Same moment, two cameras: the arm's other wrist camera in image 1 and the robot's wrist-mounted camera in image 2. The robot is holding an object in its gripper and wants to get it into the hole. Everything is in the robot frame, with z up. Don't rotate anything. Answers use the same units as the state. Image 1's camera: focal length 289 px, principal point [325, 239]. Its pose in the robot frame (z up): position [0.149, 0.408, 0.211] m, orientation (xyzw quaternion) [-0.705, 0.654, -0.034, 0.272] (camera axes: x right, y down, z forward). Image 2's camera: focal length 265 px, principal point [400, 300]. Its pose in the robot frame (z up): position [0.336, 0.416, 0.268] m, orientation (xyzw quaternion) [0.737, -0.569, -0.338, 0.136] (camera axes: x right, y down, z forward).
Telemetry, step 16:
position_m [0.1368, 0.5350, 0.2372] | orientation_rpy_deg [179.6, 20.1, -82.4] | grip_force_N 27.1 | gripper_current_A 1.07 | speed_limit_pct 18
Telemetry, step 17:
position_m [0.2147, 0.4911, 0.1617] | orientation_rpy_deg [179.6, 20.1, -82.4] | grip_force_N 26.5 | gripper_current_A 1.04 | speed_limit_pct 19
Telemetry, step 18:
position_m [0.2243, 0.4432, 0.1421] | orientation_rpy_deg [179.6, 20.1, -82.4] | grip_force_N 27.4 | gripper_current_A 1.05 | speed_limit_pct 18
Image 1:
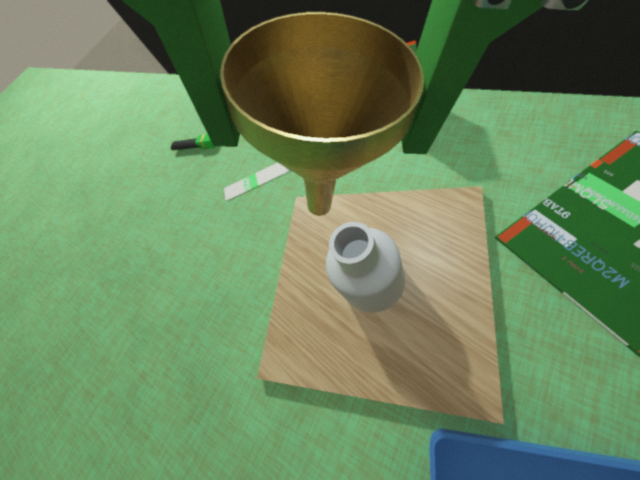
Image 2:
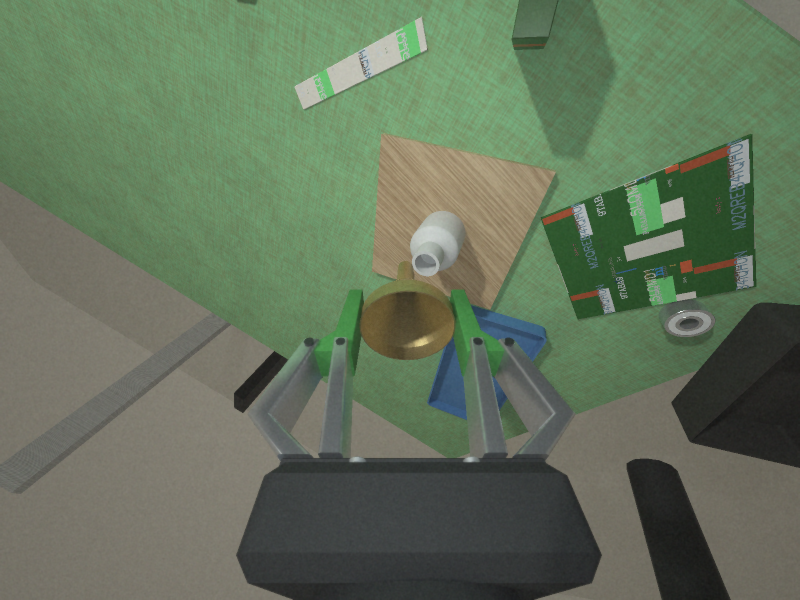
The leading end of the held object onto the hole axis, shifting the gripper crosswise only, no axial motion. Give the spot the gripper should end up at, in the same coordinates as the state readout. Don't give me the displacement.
[0.2165, 0.4325, 0.1421]
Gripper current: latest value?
1.05 A
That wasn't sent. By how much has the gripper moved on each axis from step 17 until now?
[0.0096, -0.0479, -0.0196]
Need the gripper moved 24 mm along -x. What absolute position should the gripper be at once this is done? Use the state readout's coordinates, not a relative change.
[0.2003, 0.4432, 0.1421]
